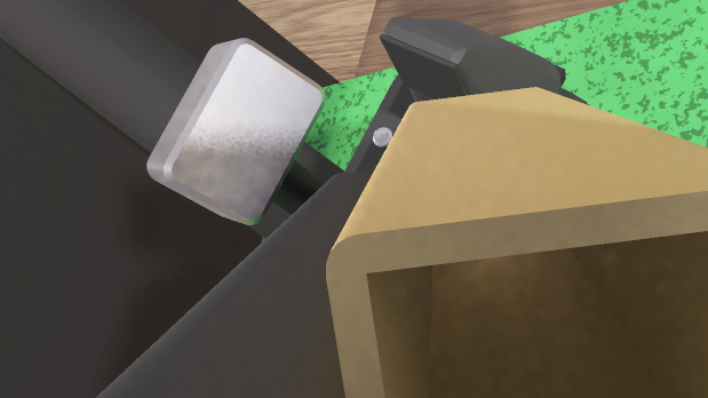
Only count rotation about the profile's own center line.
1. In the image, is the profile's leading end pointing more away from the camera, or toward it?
Away

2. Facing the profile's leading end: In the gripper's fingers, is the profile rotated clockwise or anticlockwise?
Clockwise

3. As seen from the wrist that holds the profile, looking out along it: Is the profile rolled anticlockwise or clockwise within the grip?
Anticlockwise
